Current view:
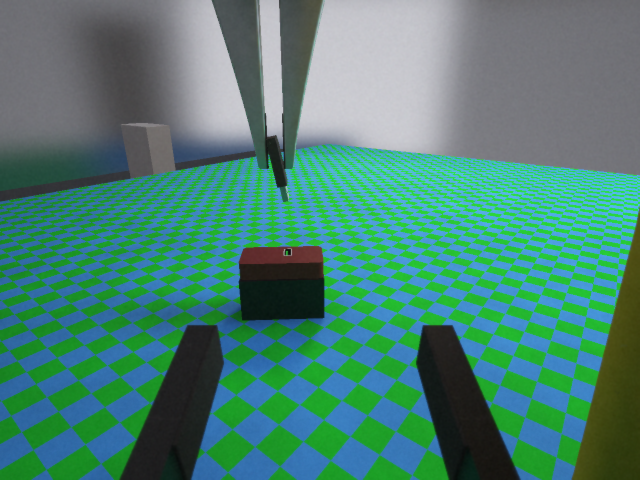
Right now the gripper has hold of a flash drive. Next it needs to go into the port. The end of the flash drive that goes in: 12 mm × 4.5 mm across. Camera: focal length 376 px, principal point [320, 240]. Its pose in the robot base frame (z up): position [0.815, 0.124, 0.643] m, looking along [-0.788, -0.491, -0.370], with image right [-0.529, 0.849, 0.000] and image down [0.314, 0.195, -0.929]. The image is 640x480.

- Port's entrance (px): [287, 252]
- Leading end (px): [286, 199]
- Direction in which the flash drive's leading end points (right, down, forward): [0.19, 0.90, 0.39]
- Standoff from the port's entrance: 42 mm
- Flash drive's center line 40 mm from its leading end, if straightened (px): [284, 145]
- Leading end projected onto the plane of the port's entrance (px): [287, 250]
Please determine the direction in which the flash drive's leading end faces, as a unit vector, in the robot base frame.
[-0.12, 0.15, -0.98]
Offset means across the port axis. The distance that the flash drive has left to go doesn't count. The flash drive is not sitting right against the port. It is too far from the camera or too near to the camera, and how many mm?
Too far from the camera, by 4 mm.
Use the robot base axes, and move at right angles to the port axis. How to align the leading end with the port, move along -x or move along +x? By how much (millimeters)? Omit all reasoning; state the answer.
+x, 3 mm
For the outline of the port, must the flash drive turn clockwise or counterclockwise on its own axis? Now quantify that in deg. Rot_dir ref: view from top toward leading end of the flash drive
Hard to tell from this view: somewhere between 13° clockwise and 17° counterclockwise. A closer look or another angle would help.
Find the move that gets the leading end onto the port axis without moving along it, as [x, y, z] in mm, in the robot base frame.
[3.2, 2.3, 0.0]
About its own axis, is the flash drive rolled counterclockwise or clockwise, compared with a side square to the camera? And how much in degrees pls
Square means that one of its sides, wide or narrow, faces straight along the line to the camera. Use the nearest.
Unclear from this view: probably between 30° clockwise and 0°. I'd look again from closer, or from another side.
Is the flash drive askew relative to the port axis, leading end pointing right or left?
Right
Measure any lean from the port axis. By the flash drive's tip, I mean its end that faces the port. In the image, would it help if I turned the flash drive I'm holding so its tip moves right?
No
